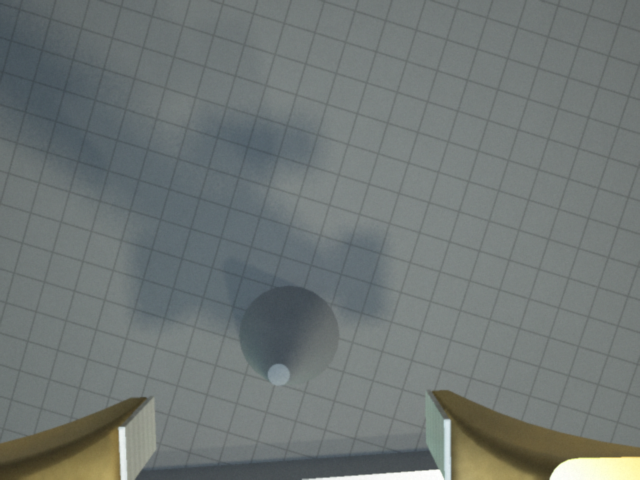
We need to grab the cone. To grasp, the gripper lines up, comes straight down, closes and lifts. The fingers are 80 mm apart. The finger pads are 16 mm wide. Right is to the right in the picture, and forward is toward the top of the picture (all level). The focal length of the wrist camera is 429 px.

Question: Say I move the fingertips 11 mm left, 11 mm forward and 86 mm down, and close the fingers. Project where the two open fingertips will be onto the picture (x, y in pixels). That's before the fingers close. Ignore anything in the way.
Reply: (198, 319) and (360, 315)

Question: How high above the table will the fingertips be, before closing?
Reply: 42 mm

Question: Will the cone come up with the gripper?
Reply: No.
